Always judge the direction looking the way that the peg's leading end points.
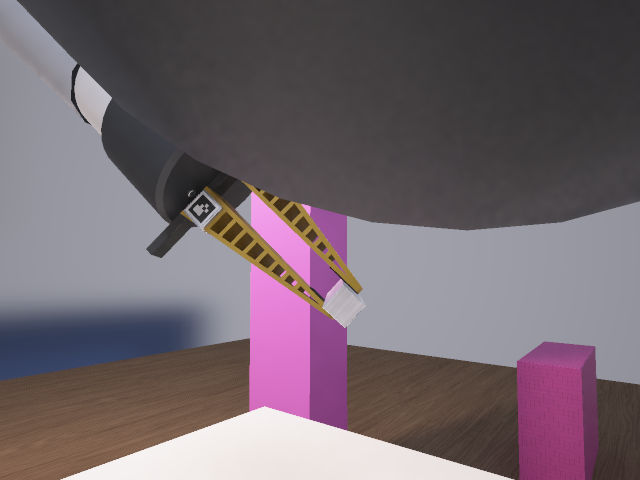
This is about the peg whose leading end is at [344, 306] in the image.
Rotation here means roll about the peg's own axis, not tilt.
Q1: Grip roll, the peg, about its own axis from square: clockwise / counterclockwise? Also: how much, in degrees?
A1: Clockwise, 2 degrees
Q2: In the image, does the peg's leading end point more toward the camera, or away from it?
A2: Toward
